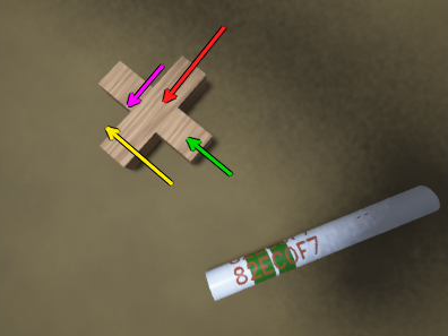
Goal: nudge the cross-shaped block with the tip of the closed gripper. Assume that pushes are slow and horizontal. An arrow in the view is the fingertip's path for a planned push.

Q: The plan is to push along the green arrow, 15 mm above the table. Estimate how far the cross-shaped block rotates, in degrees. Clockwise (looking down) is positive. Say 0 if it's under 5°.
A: 0
